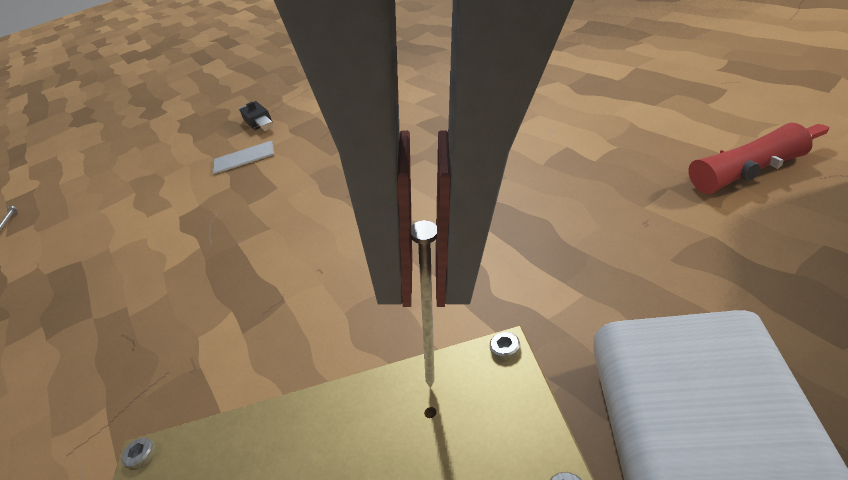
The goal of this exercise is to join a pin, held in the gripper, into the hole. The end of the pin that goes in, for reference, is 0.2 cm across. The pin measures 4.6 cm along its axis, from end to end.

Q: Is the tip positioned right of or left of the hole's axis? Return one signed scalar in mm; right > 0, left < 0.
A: 1.7
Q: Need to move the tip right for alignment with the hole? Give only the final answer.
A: No
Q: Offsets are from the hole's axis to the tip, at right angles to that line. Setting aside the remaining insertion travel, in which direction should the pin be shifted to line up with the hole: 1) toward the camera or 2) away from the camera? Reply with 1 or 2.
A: 1
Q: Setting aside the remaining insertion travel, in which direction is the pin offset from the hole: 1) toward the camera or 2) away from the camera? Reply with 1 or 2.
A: 2
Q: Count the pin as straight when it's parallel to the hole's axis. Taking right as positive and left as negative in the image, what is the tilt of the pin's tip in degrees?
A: -8°
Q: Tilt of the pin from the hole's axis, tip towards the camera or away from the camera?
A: Away
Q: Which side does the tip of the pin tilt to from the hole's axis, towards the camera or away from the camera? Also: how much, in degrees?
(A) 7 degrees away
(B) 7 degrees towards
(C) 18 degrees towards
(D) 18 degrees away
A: A
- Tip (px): (430, 387)
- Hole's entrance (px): (430, 412)
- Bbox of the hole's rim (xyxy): [424, 406, 436, 418]
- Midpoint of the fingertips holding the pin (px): (423, 283)
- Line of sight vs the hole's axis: 35 degrees
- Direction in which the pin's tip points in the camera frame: [0.03, 0.72, 0.70]
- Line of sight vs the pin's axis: 31 degrees
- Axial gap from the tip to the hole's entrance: 0.2 mm
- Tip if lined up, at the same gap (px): (430, 412)
